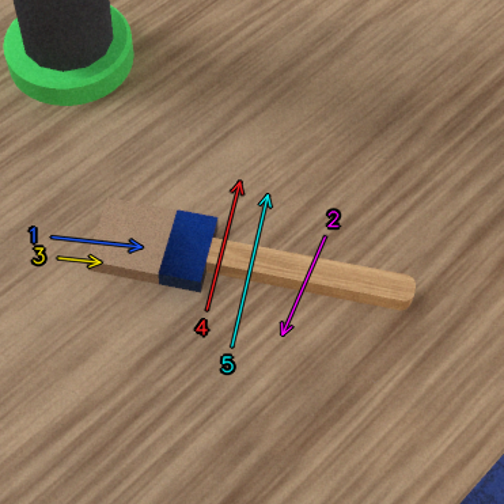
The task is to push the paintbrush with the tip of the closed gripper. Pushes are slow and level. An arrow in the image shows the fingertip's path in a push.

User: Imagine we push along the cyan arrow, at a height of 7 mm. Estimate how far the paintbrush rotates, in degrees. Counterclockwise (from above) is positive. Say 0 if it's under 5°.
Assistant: 46
